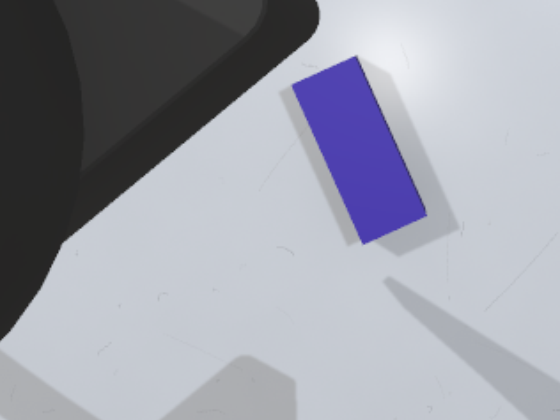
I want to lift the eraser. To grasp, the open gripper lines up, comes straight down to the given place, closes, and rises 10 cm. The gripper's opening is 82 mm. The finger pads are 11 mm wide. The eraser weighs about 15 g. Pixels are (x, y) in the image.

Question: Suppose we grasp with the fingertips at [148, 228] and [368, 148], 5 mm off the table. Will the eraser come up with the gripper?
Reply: No.
